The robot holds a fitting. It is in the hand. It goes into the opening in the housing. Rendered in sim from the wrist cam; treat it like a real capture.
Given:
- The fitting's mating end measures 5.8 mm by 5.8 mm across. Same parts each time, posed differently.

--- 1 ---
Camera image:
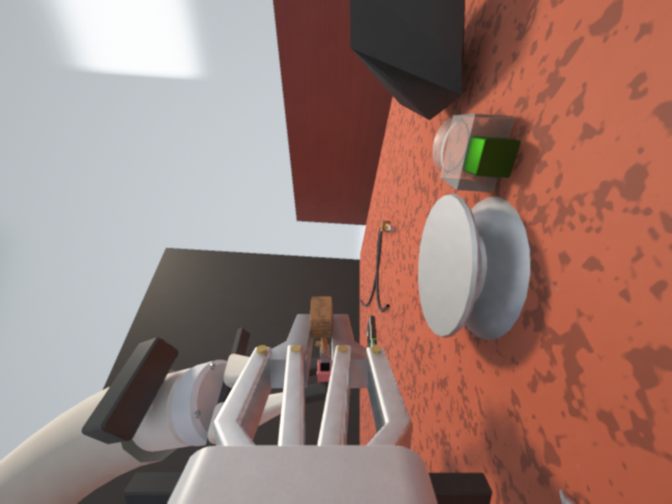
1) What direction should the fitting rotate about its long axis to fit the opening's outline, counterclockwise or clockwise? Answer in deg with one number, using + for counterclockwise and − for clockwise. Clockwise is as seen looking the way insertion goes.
0
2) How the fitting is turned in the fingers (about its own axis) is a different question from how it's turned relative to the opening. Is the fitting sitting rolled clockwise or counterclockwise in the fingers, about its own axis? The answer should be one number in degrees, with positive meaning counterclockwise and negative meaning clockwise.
0
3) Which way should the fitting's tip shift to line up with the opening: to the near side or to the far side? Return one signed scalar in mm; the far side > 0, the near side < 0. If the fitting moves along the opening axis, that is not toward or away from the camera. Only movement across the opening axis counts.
-4
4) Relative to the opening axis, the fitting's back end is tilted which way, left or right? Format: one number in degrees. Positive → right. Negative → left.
-1
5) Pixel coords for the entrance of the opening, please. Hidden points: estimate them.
[325, 366]
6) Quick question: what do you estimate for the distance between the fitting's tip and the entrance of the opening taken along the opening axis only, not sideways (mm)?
4 mm

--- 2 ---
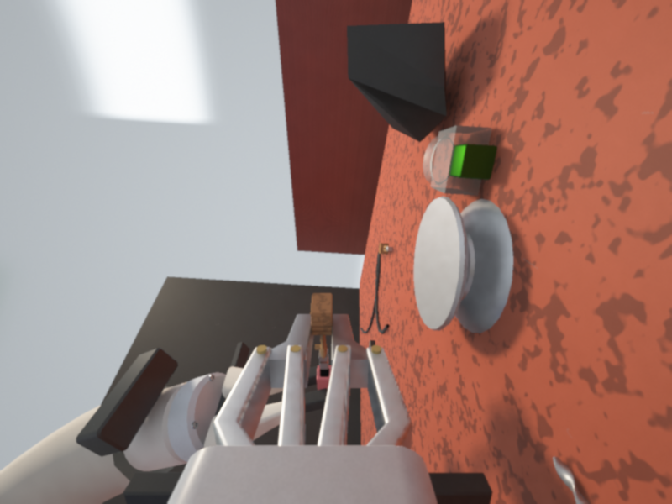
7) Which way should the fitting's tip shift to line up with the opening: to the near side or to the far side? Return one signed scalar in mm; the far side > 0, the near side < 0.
0
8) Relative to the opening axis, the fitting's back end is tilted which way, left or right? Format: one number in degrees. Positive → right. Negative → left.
0
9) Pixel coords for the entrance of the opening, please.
[324, 372]
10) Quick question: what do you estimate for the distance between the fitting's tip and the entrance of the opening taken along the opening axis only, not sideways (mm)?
8 mm

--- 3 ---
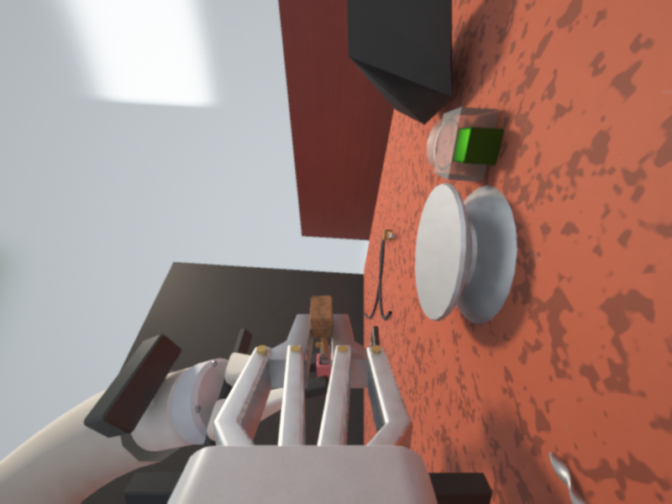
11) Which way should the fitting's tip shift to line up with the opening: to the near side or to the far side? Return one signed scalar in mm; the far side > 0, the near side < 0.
1
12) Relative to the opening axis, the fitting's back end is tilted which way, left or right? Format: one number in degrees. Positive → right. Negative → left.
-1
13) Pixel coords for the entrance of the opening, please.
[324, 360]
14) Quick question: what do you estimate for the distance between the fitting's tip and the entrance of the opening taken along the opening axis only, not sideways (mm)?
2 mm

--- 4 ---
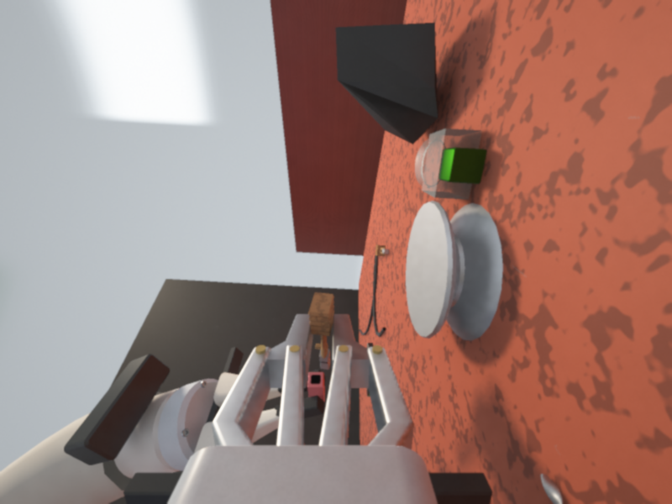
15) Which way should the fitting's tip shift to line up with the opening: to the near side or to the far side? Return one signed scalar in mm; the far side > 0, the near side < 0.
-4
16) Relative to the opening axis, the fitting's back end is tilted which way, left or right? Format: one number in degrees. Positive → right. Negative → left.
0
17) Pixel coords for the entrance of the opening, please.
[315, 379]
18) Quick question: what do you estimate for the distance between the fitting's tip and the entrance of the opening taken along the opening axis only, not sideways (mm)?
9 mm

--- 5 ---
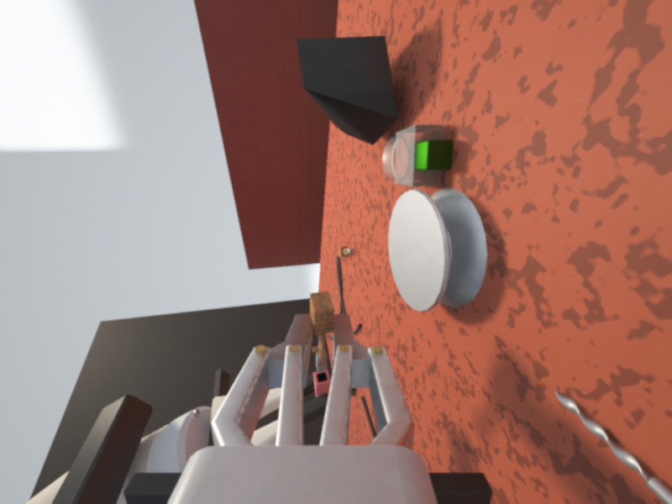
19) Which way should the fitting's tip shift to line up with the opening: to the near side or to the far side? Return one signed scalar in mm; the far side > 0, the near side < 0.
0
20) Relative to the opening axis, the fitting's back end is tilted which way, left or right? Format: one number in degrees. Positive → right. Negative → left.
2
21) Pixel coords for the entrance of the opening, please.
[322, 377]
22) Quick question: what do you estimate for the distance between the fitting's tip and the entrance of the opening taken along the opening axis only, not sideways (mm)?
10 mm

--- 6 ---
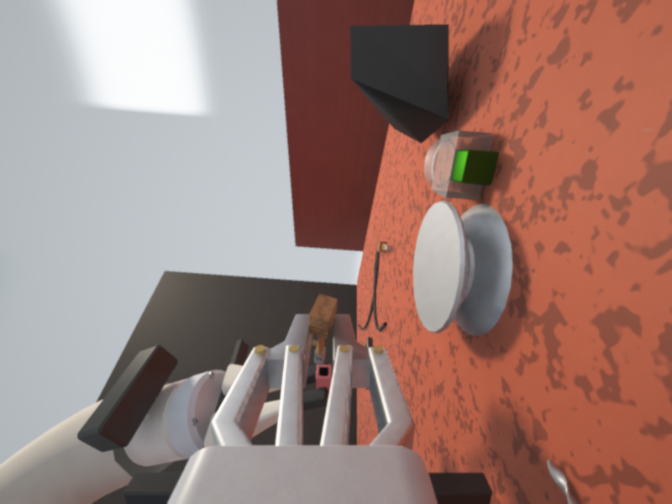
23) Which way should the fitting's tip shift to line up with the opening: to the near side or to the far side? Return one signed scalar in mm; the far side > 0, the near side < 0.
-2
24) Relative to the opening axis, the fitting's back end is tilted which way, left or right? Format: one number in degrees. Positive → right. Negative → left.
3
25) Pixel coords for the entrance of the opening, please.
[323, 371]
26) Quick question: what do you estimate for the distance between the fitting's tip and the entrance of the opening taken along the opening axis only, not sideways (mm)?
10 mm
